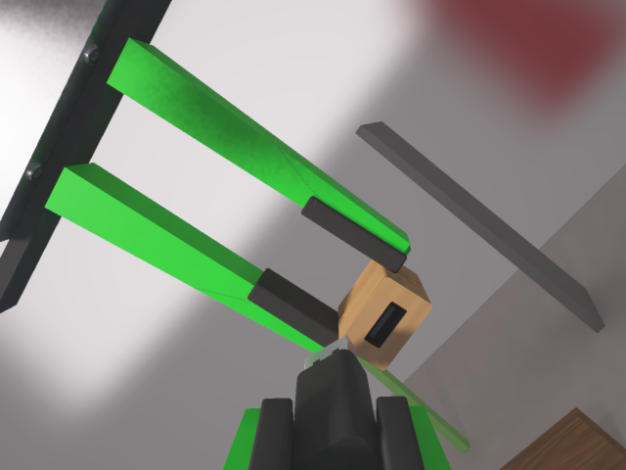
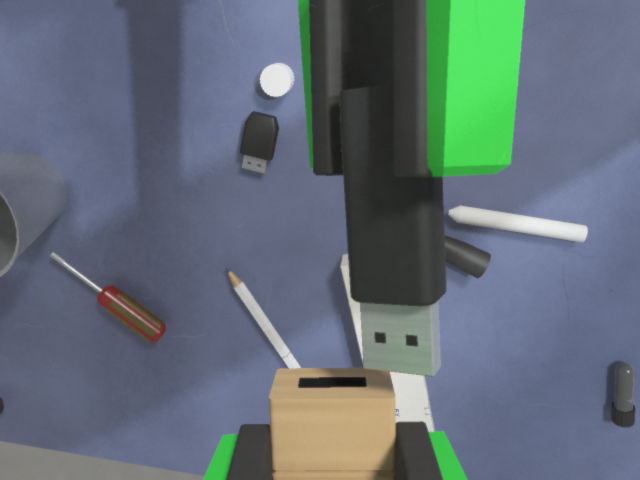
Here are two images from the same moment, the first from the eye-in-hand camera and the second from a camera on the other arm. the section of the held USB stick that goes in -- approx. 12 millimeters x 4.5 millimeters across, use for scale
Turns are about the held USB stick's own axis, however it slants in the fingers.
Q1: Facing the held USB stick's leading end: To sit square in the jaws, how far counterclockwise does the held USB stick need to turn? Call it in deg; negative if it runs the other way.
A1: 30.5
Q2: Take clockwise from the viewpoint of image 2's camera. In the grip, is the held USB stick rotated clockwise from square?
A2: No
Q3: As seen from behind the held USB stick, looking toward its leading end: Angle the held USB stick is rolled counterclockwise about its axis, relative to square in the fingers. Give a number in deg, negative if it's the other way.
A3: 30.5
